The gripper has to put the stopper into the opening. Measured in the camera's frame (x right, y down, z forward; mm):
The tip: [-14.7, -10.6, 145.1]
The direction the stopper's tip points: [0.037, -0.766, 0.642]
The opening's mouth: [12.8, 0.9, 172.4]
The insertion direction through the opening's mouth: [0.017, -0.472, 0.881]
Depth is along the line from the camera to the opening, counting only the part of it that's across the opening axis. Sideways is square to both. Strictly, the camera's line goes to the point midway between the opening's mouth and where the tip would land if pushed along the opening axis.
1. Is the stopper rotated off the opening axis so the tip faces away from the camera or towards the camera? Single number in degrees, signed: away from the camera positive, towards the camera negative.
-22

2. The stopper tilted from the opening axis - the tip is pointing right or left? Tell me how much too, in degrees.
0°

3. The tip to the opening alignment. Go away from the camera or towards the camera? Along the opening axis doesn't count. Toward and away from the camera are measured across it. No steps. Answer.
away

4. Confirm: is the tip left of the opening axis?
yes
